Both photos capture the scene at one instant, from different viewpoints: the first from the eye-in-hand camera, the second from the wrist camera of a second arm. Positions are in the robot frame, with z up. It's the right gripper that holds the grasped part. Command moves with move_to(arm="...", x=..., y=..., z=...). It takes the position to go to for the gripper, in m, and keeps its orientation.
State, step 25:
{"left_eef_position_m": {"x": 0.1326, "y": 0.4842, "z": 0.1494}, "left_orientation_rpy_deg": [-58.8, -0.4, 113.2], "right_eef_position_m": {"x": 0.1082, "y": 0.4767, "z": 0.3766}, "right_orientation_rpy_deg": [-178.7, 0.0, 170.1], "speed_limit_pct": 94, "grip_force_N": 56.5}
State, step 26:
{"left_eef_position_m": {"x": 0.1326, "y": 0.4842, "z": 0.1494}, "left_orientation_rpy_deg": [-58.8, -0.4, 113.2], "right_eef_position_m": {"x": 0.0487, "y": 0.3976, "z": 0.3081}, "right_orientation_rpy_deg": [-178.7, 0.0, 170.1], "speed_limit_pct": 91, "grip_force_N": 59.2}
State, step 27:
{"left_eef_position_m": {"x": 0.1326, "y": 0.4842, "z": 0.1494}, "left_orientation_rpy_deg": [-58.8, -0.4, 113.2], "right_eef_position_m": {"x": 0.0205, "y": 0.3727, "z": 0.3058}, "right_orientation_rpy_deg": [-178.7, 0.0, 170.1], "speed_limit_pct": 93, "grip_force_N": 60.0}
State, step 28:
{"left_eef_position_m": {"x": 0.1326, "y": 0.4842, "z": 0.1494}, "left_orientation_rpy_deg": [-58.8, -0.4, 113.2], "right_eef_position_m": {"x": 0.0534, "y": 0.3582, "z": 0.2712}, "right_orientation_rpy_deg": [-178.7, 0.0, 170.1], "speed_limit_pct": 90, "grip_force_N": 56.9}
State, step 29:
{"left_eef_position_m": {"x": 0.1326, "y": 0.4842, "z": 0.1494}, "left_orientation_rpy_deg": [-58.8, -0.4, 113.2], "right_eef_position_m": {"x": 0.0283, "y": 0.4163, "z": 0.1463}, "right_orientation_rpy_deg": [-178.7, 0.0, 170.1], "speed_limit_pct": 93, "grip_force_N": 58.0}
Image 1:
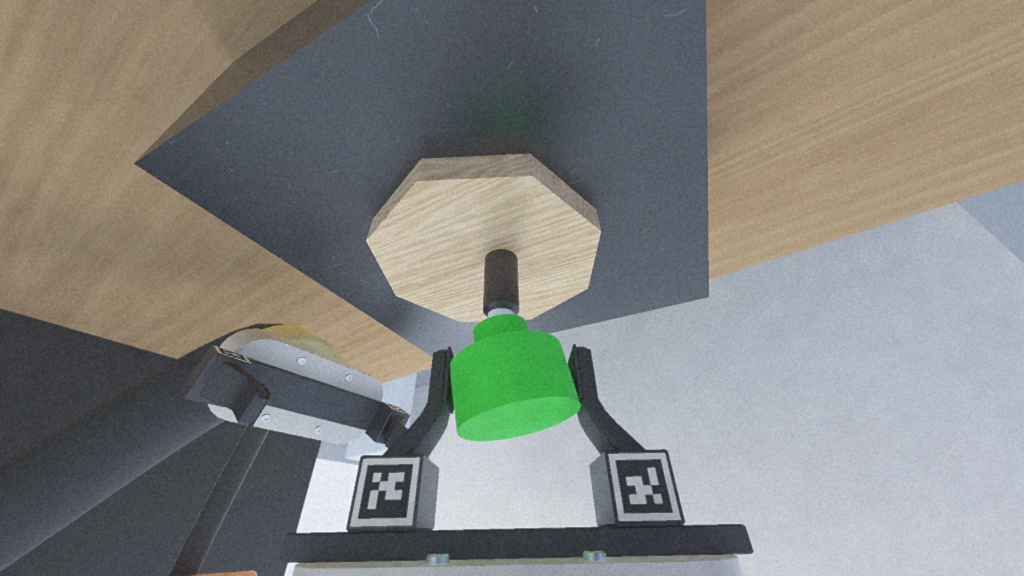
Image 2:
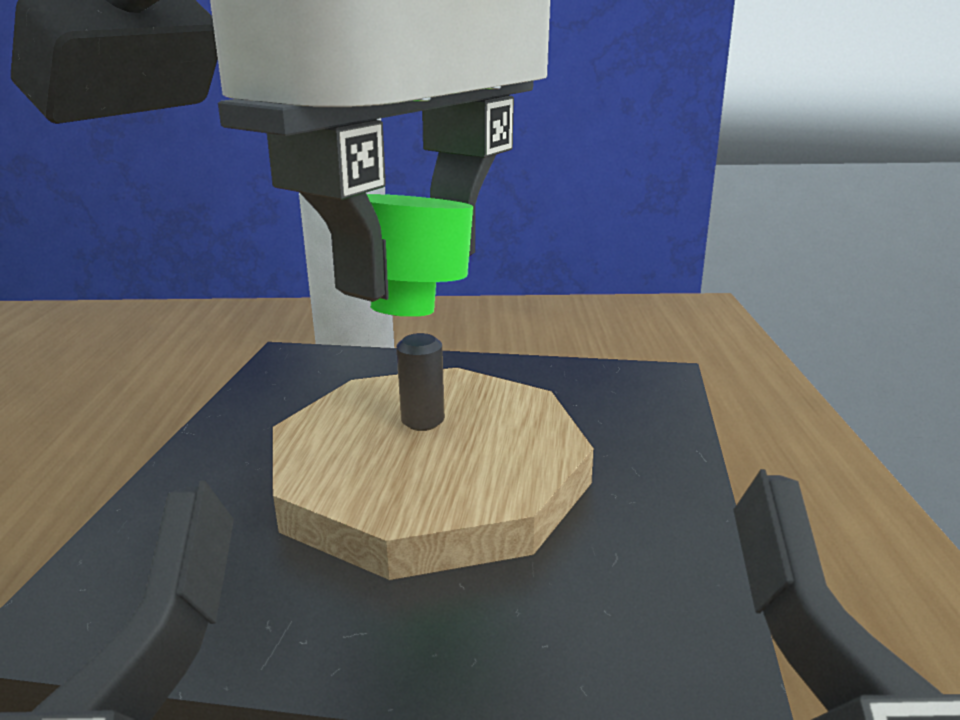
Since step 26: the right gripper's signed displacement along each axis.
{"x": -0.0204, "y": 0.0187, "z": -0.1618}
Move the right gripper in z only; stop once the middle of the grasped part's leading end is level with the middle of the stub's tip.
move_to(arm="right", x=0.0283, y=0.4163, z=0.1373)
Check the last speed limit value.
93%
